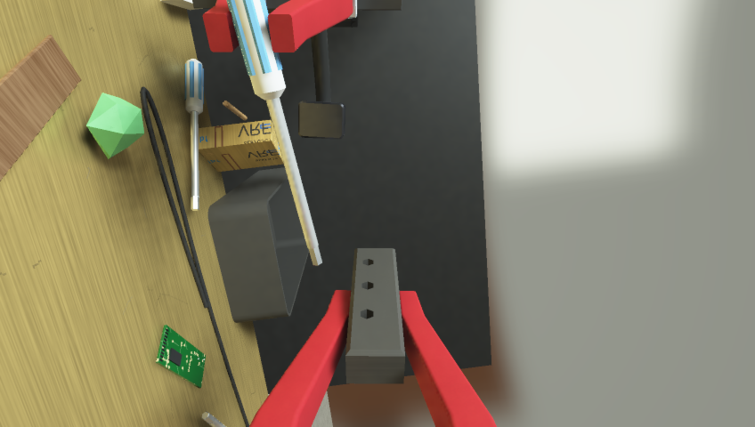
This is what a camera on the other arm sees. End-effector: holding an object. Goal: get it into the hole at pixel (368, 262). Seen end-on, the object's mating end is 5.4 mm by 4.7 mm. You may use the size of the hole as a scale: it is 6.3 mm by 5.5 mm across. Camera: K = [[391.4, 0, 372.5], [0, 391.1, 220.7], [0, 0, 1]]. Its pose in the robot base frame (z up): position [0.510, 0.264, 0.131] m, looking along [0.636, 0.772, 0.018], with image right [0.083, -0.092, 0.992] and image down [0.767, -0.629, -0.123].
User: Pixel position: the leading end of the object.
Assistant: [317, 263]
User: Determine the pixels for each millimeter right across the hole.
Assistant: 2.0
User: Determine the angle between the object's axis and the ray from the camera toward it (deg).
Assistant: 60°
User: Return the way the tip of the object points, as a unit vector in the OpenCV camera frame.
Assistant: [0.17, 0.88, 0.44]
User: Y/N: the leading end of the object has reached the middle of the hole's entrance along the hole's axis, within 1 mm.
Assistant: yes
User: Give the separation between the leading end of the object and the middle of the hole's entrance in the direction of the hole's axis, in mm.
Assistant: 0.5 mm
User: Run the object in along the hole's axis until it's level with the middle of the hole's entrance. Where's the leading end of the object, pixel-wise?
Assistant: [317, 264]
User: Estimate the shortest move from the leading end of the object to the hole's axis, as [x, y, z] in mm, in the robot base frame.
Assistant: [2.8, -0.3, 25.1]
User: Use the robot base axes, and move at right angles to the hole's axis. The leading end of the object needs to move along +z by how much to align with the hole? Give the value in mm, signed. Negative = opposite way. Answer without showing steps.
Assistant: 25.1
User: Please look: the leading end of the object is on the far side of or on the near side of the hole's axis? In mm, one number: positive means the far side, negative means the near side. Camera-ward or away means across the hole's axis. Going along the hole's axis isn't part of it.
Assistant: 0.0
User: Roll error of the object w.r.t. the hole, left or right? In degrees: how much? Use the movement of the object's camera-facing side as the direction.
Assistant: Hard to tell from this view: somewhere between 10° right and 50° right. I'd look again from closer, or from another side.
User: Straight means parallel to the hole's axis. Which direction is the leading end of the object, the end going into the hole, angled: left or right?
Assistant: right
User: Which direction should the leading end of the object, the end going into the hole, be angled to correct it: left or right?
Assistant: left
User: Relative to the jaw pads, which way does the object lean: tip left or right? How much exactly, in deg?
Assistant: right, 10°
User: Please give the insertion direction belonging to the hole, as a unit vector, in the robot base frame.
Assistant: [0.97, -0.22, -0.11]
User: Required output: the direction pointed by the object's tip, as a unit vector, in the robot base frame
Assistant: [0.97, -0.23, 0.07]
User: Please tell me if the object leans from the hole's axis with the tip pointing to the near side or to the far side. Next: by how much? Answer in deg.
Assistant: near side, 1°
